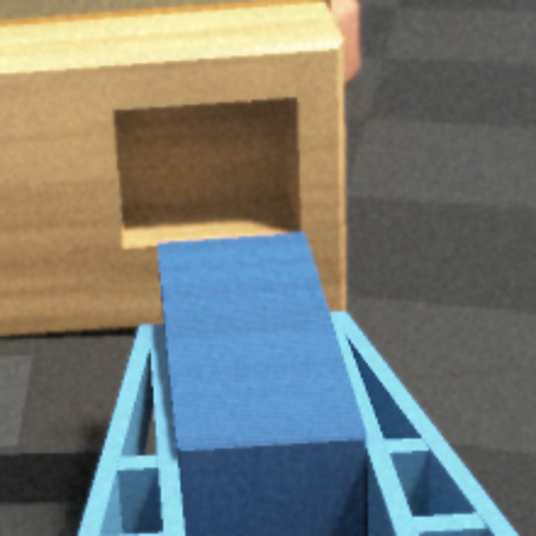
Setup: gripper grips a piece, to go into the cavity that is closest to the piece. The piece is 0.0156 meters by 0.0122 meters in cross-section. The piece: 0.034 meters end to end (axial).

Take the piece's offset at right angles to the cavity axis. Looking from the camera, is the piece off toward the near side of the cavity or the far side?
Near side

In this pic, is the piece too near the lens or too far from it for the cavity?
Too near

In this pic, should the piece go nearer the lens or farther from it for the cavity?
Farther
